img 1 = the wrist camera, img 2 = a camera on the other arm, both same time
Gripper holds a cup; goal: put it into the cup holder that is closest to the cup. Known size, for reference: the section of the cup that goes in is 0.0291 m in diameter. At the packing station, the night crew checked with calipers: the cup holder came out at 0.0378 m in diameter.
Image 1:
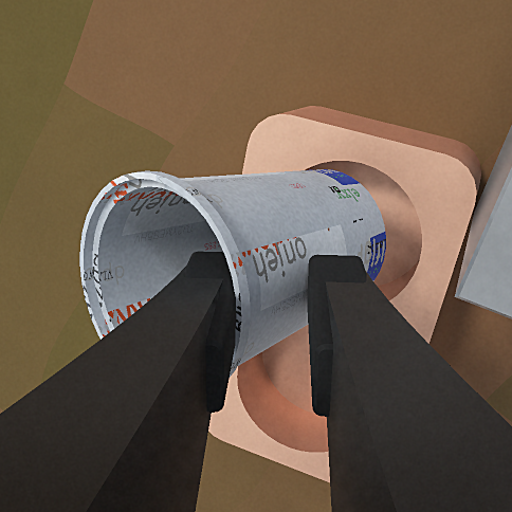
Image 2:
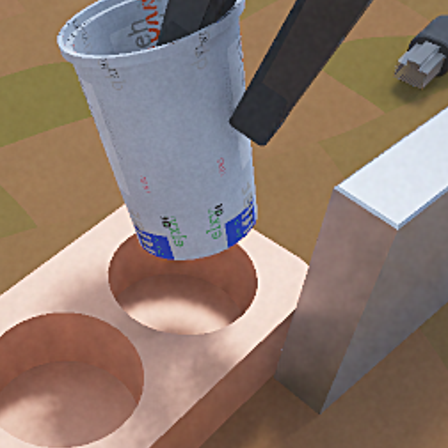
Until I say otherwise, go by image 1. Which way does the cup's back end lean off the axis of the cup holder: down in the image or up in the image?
Up

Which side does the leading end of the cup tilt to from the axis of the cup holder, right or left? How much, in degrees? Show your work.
Leading end at [327, 235]
50 mm back along its center line: [158, 288]
If it were straight, that would be at [247, 315]
The difference has a component of 97.4 px left
At about 5.82 px/mm, that's 97.4 / 5.82 = 16.7 mm
Its back end leans asin(16.7 / 50) = 20° that way, so its leading end points right
Answer: Right, 20°

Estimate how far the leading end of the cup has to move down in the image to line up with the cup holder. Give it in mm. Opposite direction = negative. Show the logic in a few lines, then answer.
Leading end at [327, 235], cup holder at [342, 239]
Gap along the axis ≈ 14.8 mm
Pushed straight in, it lands at [342, 220]
Its miss has a component of 18.3 px up in the image
Scale that way ≈ 4.05 px/mm
Offset = 18.3 / 4.05 = 4.5 mm
Answer: +4.5
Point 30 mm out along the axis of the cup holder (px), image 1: [308, 276]
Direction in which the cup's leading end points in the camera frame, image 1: [0.63, -0.22, 0.75]
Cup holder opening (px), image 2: [182, 275]
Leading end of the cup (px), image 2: [196, 222]
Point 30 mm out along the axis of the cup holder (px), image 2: [194, 186]
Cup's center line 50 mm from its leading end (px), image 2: [149, 19]
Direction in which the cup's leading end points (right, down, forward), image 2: [0.26, 0.73, 0.63]
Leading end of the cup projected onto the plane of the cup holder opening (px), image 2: [190, 264]
